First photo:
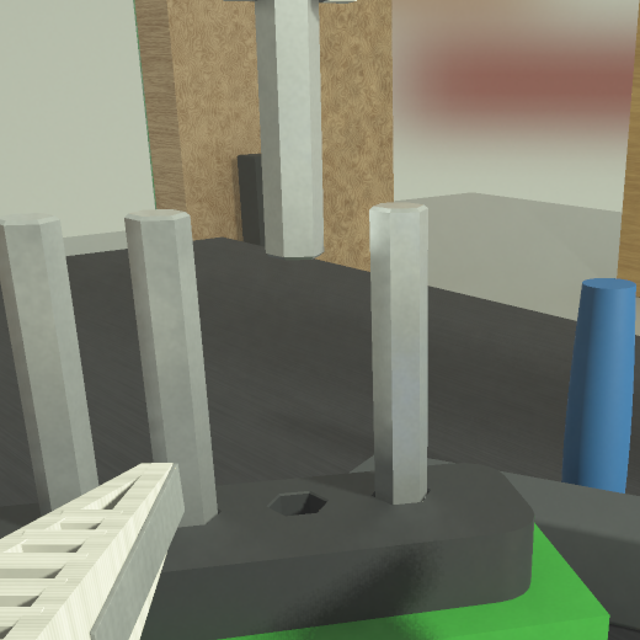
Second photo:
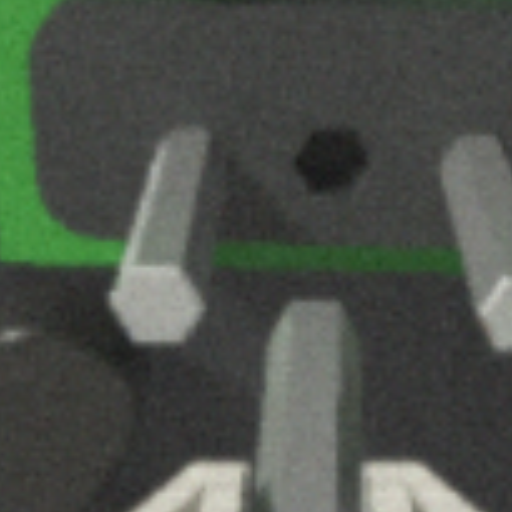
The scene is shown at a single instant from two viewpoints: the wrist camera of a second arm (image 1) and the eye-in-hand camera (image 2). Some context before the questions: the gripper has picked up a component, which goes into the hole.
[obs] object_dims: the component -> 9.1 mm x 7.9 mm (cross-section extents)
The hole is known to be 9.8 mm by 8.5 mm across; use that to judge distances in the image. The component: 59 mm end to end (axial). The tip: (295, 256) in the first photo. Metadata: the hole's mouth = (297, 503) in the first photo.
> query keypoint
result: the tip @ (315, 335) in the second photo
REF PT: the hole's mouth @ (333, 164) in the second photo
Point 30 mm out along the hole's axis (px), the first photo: (288, 326)
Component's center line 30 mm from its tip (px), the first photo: (288, 45)
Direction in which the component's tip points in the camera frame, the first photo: [-0.02, 0.92, 0.39]
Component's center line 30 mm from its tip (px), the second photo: (310, 478)
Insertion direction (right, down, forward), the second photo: [0.00, -0.49, 0.87]
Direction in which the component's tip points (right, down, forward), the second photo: [0.02, -0.49, 0.87]
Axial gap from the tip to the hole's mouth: 39.6 mm
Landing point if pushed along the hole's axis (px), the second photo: (313, 210)
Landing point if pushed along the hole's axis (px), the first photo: (307, 487)
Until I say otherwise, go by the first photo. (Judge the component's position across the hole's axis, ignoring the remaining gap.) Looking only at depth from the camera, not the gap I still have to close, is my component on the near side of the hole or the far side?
It's on the far side.
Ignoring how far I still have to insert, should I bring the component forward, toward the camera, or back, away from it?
I should bring it forward.
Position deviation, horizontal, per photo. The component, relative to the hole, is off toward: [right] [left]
Right
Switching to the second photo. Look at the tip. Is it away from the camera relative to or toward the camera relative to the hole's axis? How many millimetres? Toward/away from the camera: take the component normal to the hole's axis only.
Away, 5.7 mm
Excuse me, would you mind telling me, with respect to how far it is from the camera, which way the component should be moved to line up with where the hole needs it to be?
Nearer the camera
